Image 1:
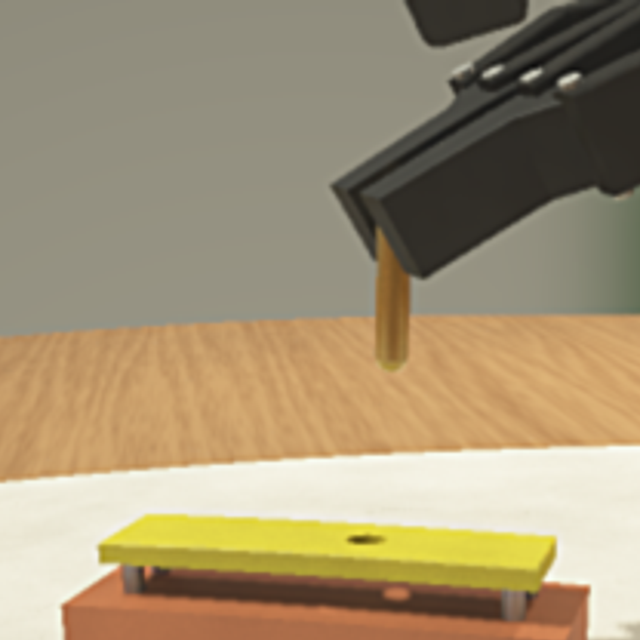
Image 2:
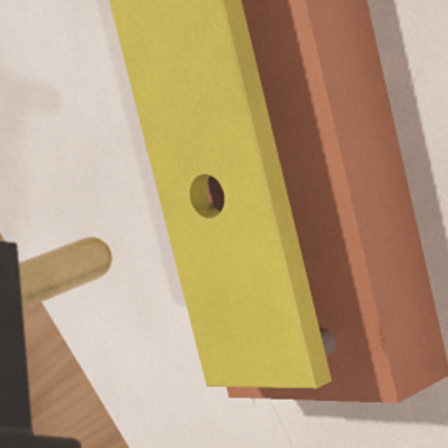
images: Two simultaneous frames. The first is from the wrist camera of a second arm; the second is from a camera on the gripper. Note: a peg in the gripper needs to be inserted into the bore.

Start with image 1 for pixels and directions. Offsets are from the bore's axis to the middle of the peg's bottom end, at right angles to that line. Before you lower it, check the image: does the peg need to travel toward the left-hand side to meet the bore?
Yes
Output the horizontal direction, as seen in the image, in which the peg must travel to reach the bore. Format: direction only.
left
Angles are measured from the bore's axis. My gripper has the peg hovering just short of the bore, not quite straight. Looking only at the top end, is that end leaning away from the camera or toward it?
Toward the camera.
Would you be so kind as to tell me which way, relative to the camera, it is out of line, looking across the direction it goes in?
Away from the camera
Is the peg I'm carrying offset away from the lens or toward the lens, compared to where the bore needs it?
It's offset away from the lens.
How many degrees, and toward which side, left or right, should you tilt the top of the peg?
2.0 degrees, left
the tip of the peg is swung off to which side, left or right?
left
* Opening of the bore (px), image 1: [366, 539]
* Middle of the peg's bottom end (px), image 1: [391, 372]
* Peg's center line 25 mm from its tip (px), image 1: [394, 255]
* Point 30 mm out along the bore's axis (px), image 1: [364, 399]
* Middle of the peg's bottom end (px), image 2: [106, 252]
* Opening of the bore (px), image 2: [206, 196]
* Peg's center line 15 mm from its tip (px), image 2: [32, 281]
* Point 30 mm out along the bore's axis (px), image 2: [88, 233]
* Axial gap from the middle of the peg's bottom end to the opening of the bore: 34.6 mm
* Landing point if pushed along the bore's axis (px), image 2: [248, 205]
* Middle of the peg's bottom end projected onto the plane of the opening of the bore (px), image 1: [392, 530]
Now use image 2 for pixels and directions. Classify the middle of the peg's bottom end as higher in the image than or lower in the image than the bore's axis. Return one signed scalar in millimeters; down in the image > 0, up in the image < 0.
4.0
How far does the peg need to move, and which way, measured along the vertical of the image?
4.0 mm toward the top
